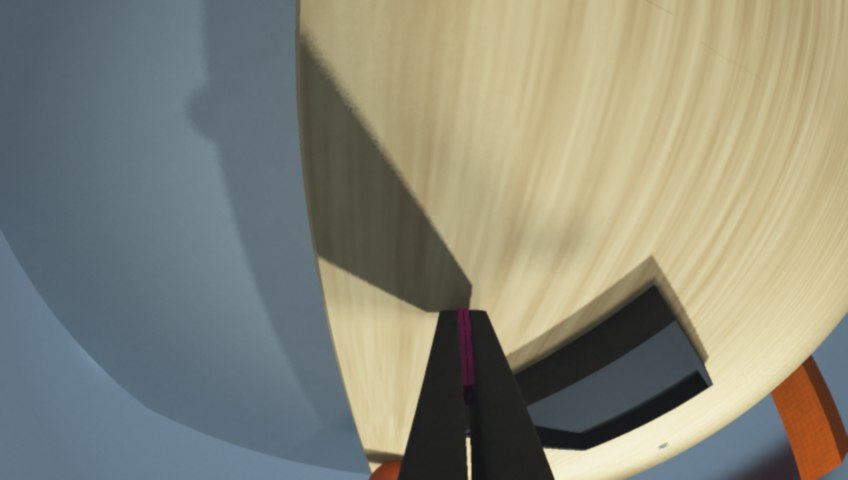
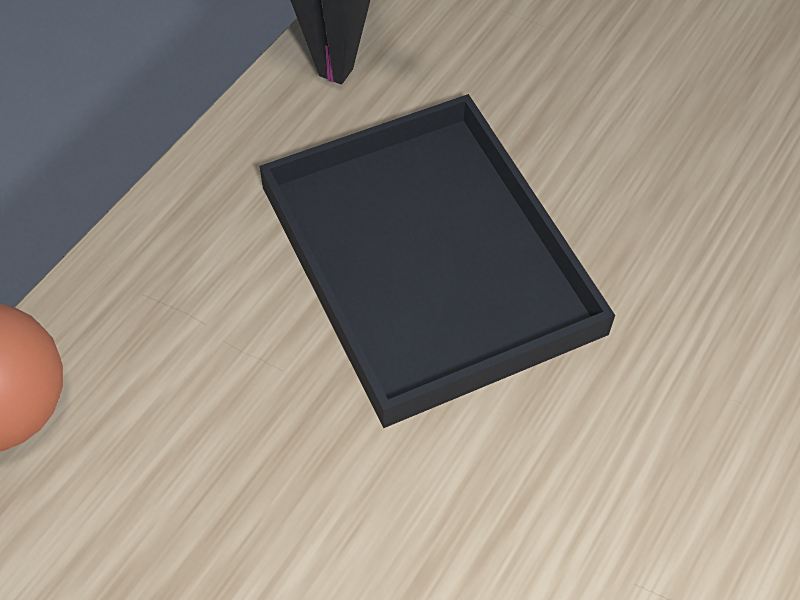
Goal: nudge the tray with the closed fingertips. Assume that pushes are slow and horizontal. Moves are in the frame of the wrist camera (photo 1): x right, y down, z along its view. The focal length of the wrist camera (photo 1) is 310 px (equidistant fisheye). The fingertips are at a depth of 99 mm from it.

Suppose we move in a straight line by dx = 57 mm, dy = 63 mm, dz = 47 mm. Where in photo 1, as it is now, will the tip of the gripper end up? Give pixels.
(548, 402)

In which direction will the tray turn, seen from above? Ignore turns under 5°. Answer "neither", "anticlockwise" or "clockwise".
anticlockwise
